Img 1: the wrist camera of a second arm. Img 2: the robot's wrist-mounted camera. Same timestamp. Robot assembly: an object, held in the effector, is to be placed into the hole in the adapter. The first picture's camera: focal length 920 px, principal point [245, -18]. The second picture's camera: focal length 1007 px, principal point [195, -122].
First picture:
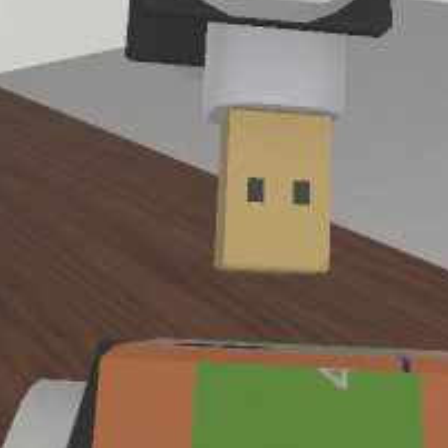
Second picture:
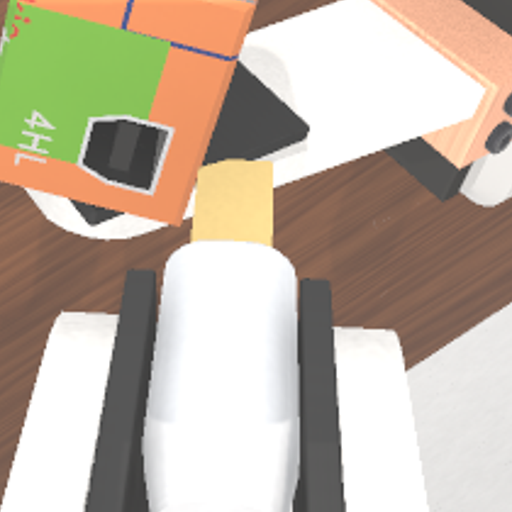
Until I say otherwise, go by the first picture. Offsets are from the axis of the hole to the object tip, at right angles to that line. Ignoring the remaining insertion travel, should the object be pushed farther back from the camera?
Yes.
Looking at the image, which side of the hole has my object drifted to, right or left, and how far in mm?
Right, 3.1 mm
